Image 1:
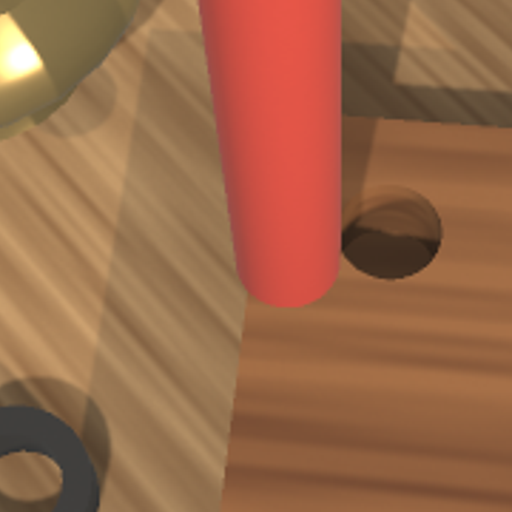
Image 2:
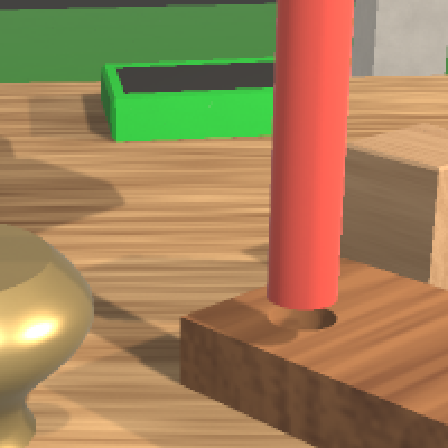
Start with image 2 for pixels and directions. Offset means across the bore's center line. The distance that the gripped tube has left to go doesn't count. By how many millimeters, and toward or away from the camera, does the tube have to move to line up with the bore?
15 mm away from the camera.

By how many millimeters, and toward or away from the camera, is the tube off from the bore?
15 mm toward the camera.
